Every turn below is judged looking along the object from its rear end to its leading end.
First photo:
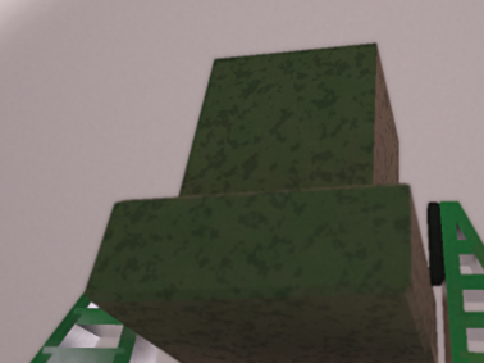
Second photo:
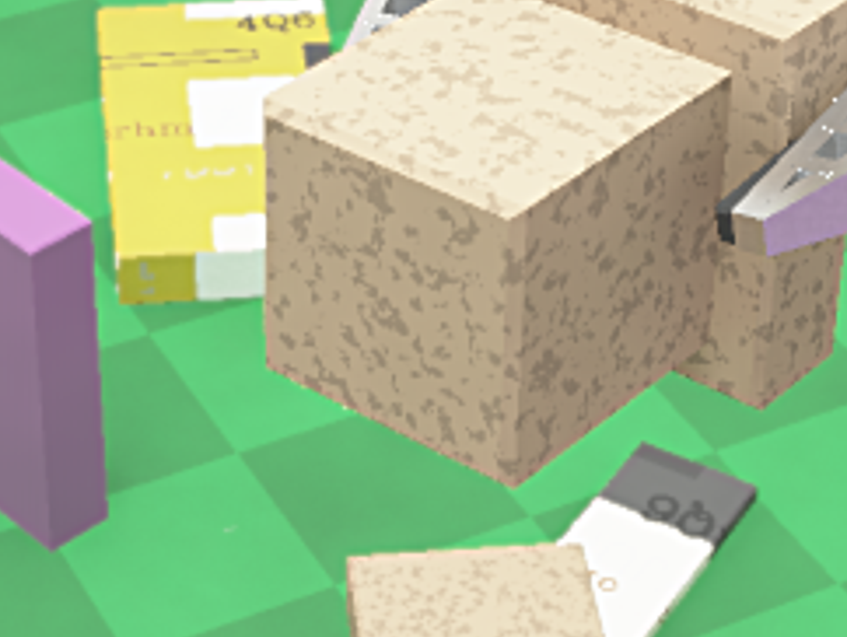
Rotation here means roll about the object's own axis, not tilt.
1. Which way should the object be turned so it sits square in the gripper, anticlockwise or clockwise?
Clockwise
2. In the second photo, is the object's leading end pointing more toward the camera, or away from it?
Toward
